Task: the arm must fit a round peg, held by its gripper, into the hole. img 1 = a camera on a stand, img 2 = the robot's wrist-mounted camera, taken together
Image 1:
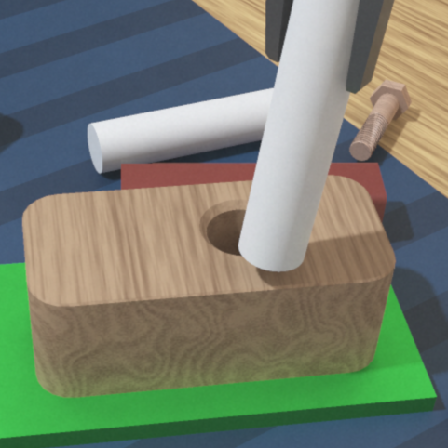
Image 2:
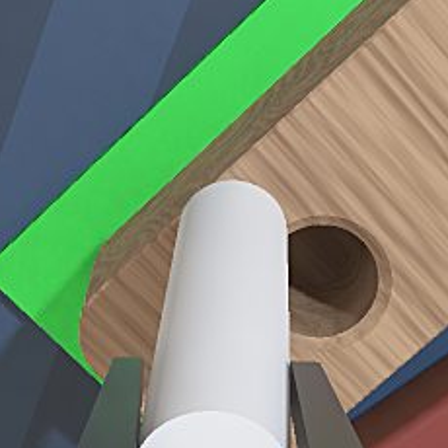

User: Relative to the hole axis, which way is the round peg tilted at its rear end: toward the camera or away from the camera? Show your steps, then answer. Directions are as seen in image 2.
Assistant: Tip at [232, 232]
50 mm back along its center line: [220, 380]
If it were straight, that would be at [246, 337]
The difference has a component of 37.7 px away from the camera
At about 7.88 px/mm, that's 37.7 / 7.88 = 4.8 mm
Its rear end leans asin(4.8 / 50) = 6° that way, so its tip points toward the camera
=> Away
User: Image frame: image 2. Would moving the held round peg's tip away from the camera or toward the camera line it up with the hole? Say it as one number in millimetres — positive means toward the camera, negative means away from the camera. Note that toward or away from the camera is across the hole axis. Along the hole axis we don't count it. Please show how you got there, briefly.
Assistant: Image 2: tip at [232, 232], hole at [321, 285]
Image 1: tip at [271, 250], hole at [243, 227]
Let g be the gap along the axis, d the offset away from image 2's camera, and s the offset to the right in image 2
s ≈ -11.7 mm
In image 2 it looks -12.2 mm out along the axis: 0.3 g + 0.95 d + 0.09 s = -12.2
In image 1 it looks -5.2 mm out along the axis: 0.77 g + 0.62 d + 0.17 s = -5.2
Solving: g = 7.1 mm, d = -14.0 mm
=> -14.0
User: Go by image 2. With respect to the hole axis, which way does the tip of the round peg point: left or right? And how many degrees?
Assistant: Right, 5°
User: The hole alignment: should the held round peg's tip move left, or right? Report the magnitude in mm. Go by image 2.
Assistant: Right, 11.7 mm
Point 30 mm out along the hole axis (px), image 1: [251, 133]
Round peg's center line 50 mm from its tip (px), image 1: [316, 72]
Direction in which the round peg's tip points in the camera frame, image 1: [-0.13, 0.73, 0.67]
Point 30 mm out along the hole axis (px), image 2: [341, 346]
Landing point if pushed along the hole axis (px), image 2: [231, 221]
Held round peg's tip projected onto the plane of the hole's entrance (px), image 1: [269, 270]
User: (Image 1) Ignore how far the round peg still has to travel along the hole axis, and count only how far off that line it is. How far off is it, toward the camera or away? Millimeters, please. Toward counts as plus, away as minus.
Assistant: +16.4 mm
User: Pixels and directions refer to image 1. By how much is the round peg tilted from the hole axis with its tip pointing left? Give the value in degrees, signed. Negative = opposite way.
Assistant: +6
